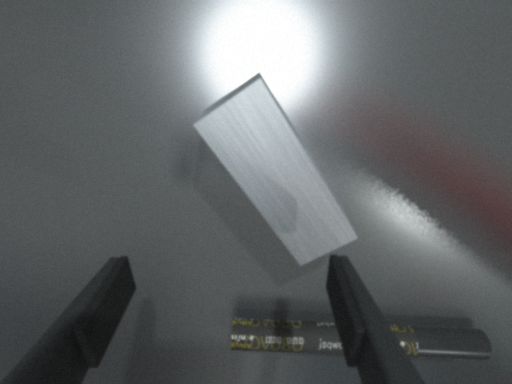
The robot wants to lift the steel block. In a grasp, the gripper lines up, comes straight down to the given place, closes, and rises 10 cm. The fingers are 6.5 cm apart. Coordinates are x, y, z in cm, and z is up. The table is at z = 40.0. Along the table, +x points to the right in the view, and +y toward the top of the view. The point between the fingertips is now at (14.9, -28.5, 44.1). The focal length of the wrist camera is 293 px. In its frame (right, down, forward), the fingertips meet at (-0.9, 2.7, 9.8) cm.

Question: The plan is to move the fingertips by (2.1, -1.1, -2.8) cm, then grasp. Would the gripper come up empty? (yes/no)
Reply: yes

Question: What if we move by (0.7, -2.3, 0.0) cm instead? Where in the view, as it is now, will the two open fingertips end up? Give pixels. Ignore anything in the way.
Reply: (163, 318) and (339, 317)

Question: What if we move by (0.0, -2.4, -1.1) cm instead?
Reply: (154, 296) and (314, 295)
